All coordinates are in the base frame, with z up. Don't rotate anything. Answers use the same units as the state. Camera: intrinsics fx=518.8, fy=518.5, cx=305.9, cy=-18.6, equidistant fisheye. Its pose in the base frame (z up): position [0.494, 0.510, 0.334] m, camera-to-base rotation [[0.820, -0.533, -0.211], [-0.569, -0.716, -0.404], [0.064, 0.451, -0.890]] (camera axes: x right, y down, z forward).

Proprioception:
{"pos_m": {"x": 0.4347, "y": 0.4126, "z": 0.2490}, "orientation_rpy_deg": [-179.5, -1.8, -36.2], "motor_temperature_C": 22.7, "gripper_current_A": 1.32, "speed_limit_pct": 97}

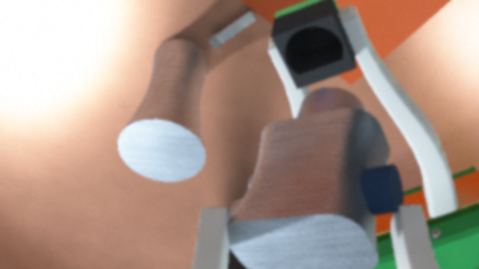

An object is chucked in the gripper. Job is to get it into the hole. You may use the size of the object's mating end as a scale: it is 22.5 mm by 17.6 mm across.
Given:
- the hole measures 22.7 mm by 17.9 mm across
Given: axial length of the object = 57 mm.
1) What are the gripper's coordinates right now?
{"x": 0.4347, "y": 0.4126, "z": 0.2490}
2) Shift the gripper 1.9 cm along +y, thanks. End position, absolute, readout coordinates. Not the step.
{"x": 0.4347, "y": 0.4316, "z": 0.2490}
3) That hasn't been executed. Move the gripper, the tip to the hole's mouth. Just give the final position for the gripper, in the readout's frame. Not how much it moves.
{"x": 0.4324, "y": 0.4163, "z": 0.2166}
